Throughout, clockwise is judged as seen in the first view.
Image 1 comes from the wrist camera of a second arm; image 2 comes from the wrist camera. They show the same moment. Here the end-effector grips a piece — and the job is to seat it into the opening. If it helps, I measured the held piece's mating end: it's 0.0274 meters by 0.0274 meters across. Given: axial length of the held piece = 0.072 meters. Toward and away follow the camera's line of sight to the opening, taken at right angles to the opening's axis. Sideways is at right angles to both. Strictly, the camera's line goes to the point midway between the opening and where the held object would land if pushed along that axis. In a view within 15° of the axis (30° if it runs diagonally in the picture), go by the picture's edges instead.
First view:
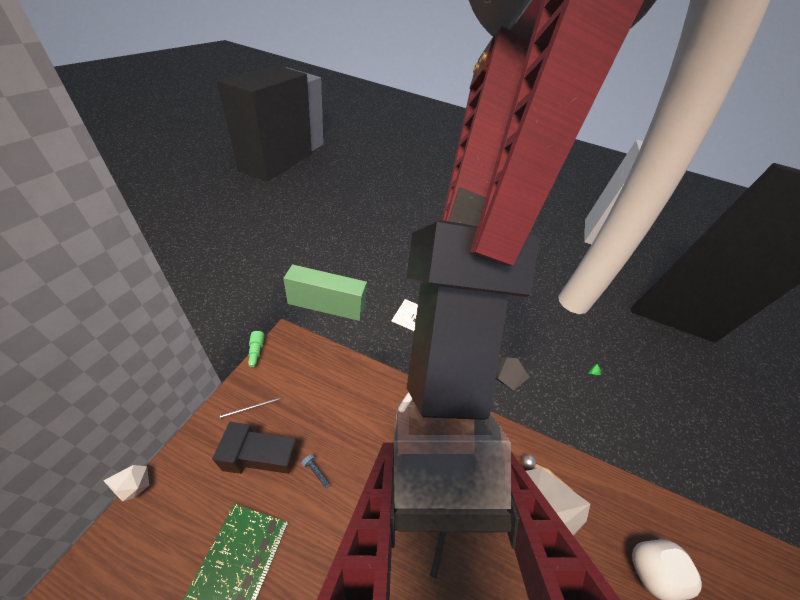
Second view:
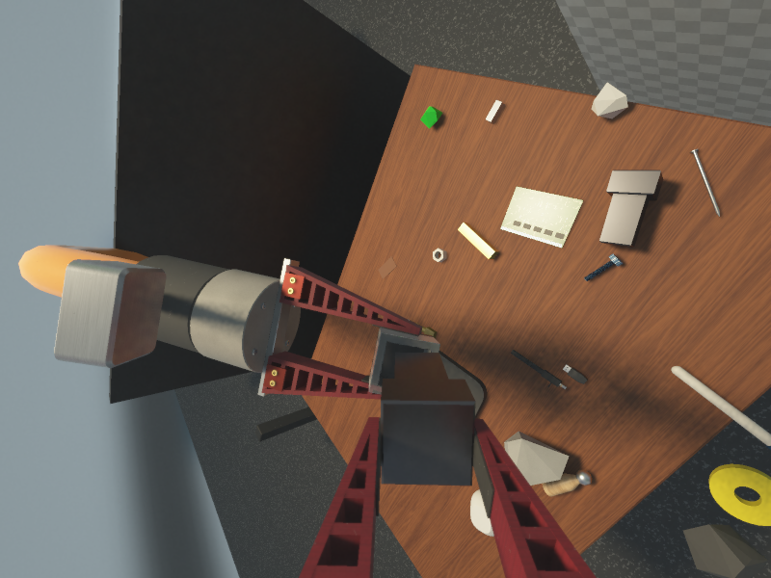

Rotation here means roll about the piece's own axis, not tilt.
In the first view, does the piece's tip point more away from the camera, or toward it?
Away
